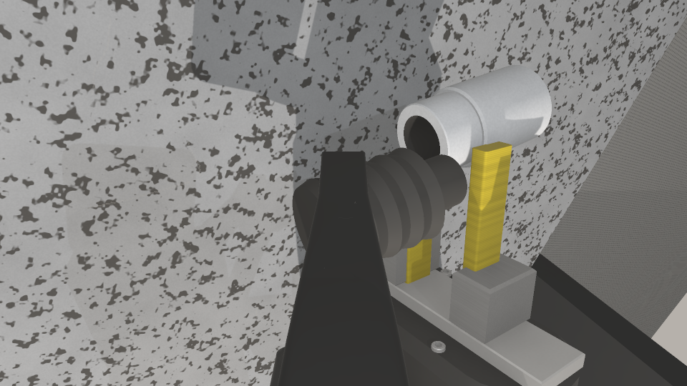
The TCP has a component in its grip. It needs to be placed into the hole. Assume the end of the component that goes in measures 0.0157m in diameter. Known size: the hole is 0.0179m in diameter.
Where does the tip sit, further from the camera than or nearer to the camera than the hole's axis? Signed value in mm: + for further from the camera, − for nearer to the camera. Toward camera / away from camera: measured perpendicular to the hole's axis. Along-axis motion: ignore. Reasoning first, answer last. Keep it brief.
Tip at x=449, y=179, hole at x=421, y=141
Gap along the axis ≈ 7.6 mm
Pushed straight in, it lands at x=467, y=170
Its miss has a component of 31.3 px nearer to the camera
Scale that way ≈ 2.03 px/mm
Offset = 31.3 / 2.03 = 15.4 mm
Answer: -15.4

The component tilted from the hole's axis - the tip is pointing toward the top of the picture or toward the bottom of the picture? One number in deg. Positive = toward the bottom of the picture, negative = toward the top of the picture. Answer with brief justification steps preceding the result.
Tip at x=449, y=179
20 mm back along its center line: x=394, y=201
If it were straight, that would be at x=396, y=203
The difference has a component of 2.6 px toward the top of the picture
At about 3.6 px/mm, that's 2.6 / 3.6 = 0.7 mm
Its rear end leans asin(0.7 / 20) = 2° that way, so its tip points toward the bottom of the picture
Answer: +2

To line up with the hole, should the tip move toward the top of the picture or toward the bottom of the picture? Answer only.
up

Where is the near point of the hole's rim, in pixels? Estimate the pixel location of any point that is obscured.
x=436, y=133

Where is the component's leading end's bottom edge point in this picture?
x=458, y=202

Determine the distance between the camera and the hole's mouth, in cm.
16.8 cm

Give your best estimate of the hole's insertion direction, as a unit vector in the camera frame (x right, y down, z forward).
[0.82, -0.34, 0.45]

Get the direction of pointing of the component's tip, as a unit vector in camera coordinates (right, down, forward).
[0.85, -0.32, 0.42]

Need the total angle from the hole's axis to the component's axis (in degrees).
3°
